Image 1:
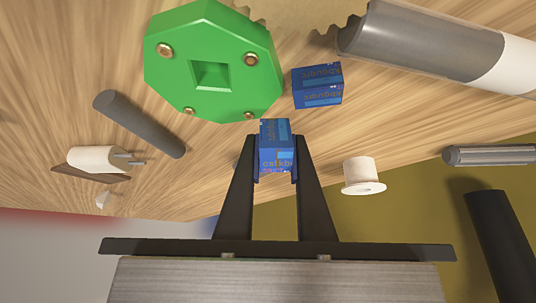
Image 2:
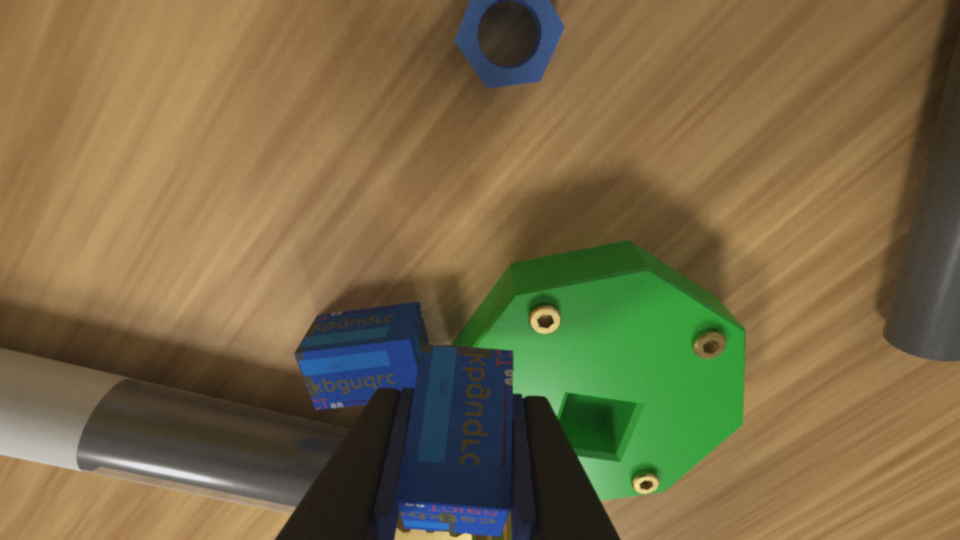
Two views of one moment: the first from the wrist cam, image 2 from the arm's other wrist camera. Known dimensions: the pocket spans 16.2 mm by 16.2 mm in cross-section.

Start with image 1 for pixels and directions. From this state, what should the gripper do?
Swing the held piece's back end 24 deg away from the camera, pivoting on its tip. Turn it 6 deg clockwise, as seen from its back end. Shift the held piece 34 mm left and 20 mm toward the camera. Then slide it straight in.
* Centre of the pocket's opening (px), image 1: [211, 77]
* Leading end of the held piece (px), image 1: [274, 129]
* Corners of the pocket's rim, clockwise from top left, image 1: [190, 61], [227, 65], [229, 90], [197, 87]
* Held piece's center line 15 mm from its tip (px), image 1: [275, 147]
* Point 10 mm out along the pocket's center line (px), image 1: [208, 93]
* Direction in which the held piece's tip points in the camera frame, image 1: [-0.01, -0.65, 0.76]
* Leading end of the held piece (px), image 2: [466, 368]
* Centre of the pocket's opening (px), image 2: [594, 428]
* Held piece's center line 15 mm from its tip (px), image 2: [459, 451]
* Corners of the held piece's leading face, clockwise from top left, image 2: [422, 342], [513, 349], [505, 391], [425, 384]
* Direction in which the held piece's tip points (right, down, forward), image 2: [0.06, -0.76, 0.65]
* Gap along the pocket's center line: 13 mm
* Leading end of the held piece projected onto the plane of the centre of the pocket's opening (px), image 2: [468, 328]
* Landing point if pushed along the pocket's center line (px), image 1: [274, 110]
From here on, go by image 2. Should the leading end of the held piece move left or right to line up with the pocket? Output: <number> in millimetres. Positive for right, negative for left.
24
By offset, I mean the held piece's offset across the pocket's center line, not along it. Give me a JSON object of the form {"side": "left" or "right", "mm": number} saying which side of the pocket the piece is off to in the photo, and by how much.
{"side": "left", "mm": 24}
